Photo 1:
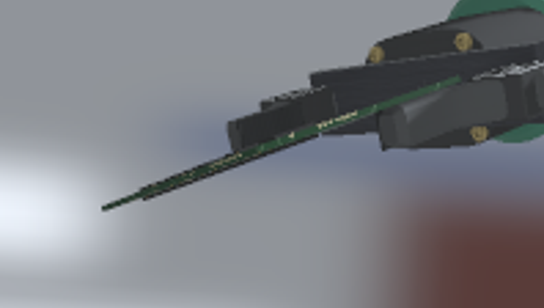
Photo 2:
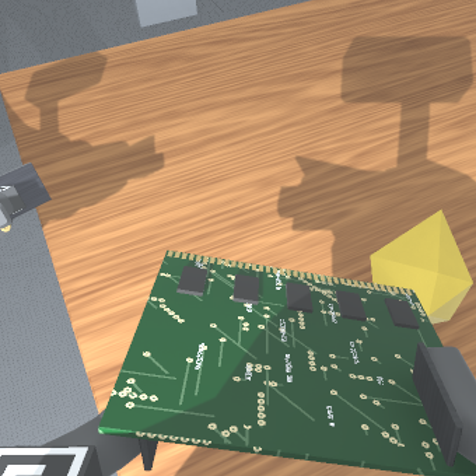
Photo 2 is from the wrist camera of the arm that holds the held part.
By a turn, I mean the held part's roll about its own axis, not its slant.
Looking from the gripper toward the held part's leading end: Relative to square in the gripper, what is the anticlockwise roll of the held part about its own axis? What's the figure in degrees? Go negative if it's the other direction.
-11
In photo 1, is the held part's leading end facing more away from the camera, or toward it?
Toward
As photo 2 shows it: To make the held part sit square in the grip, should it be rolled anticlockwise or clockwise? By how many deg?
Anticlockwise, 11°
